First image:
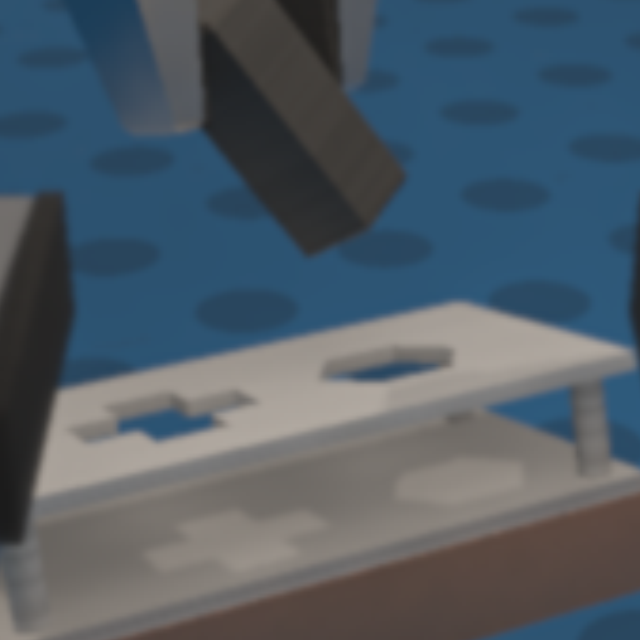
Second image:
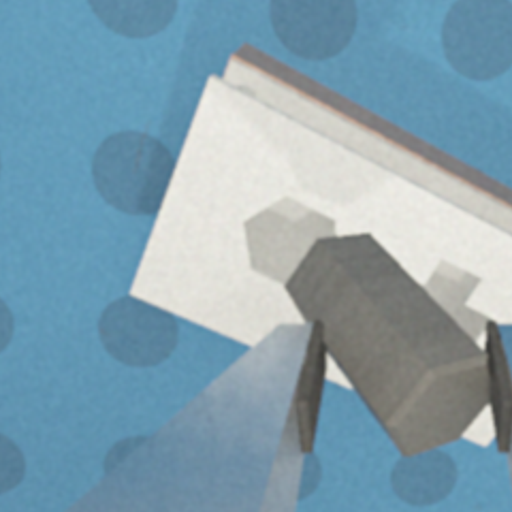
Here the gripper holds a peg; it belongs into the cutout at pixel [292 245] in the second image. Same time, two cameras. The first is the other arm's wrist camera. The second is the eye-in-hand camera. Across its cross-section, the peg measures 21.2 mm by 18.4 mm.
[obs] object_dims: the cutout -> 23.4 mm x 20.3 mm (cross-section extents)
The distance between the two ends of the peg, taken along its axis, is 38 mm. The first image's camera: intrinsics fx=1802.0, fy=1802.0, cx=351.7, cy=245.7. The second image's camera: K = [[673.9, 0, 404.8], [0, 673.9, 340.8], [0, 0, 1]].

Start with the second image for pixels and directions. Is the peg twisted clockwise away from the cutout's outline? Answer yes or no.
No
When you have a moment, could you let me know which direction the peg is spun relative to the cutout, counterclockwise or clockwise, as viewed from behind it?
Counterclockwise
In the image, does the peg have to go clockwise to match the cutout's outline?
Yes.
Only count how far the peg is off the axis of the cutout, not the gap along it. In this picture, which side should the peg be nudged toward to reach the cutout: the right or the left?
It should be nudged toward the left.
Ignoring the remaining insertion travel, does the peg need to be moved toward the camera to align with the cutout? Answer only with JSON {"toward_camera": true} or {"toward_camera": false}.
{"toward_camera": false}
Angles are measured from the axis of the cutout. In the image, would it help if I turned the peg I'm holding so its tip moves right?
Yes
